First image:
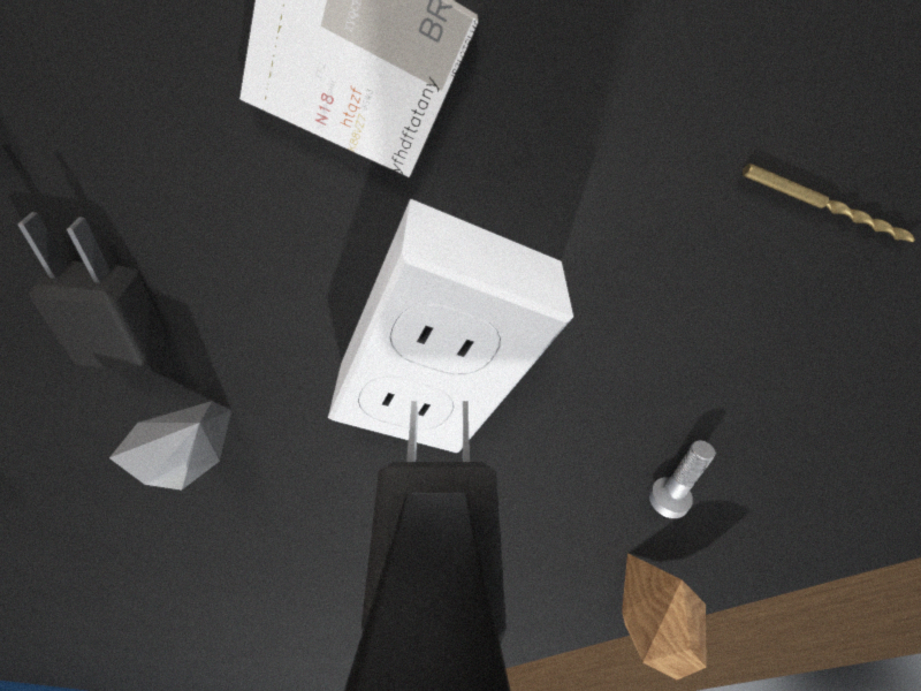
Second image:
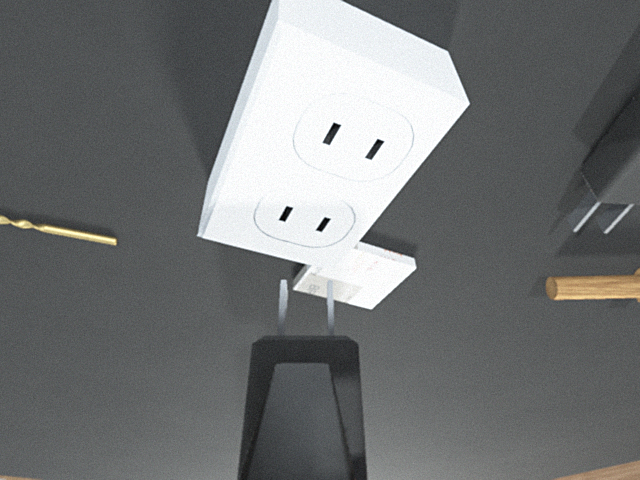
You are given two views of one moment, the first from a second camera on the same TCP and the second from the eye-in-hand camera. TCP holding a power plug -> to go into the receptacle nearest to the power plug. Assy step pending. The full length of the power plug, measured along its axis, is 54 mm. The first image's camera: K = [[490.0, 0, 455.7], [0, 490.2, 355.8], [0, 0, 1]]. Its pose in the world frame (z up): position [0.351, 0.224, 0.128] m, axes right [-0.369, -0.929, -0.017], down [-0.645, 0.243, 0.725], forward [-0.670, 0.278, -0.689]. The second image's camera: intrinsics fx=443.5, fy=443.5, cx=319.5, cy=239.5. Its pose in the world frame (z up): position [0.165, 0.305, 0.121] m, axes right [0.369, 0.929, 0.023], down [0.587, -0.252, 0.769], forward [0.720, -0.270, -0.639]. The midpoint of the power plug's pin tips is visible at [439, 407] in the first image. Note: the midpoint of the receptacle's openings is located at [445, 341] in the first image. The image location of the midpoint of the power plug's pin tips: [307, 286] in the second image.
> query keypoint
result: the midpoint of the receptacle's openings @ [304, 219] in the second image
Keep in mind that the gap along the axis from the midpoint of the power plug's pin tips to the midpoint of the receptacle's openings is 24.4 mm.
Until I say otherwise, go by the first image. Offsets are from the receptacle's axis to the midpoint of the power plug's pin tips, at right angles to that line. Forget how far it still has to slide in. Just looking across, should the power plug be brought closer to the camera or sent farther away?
farther away
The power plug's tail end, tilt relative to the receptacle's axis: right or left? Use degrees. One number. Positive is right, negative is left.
1
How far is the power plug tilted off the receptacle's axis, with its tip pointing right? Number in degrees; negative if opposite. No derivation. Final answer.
-1
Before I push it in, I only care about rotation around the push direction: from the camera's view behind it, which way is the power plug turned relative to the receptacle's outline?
Counterclockwise
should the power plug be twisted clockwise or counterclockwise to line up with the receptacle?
clockwise
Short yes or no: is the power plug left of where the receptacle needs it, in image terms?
Yes
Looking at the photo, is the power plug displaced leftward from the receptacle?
Yes
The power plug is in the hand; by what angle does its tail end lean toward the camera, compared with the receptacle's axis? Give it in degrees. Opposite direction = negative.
-2
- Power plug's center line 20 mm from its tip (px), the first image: [438, 479]
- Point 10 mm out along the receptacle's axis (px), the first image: [444, 367]
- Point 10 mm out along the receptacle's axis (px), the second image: [304, 244]
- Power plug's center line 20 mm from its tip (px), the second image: [305, 351]
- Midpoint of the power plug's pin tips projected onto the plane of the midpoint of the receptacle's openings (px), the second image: [306, 221]
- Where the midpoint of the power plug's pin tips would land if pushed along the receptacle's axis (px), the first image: [443, 339]
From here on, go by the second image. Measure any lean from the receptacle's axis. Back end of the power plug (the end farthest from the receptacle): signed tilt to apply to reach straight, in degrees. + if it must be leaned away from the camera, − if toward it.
2°
